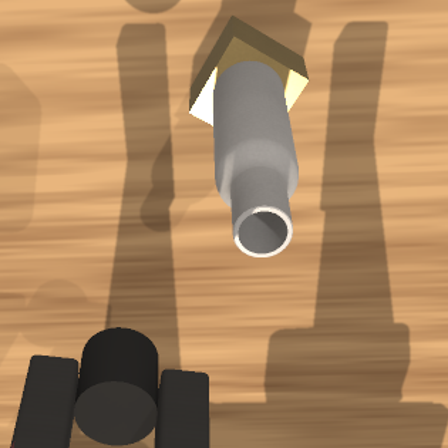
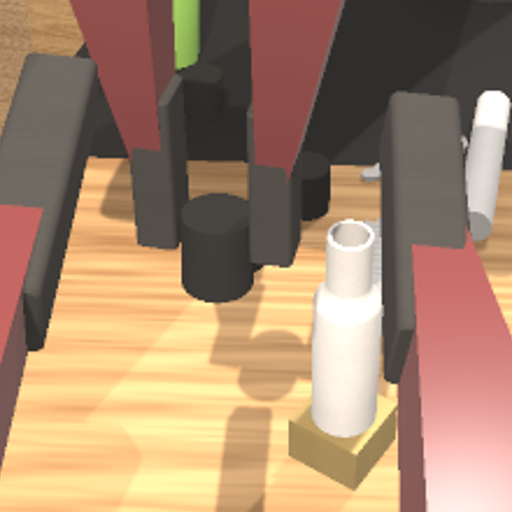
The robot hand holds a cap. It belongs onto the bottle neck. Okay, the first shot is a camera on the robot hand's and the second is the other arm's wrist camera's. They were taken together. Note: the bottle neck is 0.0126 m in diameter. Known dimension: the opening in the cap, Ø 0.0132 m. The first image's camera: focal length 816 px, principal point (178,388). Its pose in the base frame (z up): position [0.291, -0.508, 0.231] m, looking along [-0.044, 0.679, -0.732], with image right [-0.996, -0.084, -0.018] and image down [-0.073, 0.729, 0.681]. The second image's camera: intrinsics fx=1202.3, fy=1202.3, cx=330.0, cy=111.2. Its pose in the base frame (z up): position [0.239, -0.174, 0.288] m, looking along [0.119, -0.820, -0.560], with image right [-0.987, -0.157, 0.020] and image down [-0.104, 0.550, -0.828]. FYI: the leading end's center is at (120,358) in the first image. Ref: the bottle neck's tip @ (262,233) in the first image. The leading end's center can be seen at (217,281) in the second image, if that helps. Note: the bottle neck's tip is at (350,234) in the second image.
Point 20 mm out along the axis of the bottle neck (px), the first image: (269,289)
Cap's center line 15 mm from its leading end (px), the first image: (117,400)
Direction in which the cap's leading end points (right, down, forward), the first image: [-0.01, -0.62, 0.79]
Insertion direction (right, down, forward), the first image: [0.02, -0.68, 0.73]
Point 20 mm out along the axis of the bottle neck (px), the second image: (352,174)
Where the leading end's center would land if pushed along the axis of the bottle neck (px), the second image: (218,302)
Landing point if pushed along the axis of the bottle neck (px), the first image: (122,339)

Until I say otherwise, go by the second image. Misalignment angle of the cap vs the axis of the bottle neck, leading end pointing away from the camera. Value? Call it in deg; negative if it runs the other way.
-5

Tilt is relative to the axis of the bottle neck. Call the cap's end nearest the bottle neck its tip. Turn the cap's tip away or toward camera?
away

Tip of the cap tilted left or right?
Left

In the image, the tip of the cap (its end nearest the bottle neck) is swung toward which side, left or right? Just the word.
left

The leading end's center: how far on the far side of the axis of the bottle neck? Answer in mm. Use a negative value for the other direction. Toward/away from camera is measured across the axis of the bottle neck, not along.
-26

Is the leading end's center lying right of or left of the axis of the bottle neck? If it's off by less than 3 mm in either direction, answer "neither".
Left

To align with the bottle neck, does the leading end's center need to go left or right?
Right
